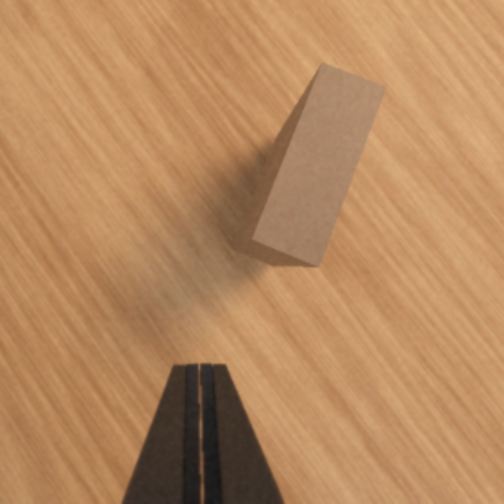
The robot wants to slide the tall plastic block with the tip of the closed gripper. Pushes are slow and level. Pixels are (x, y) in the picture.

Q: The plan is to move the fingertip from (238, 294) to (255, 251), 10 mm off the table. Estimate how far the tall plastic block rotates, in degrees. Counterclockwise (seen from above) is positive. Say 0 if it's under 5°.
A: 0
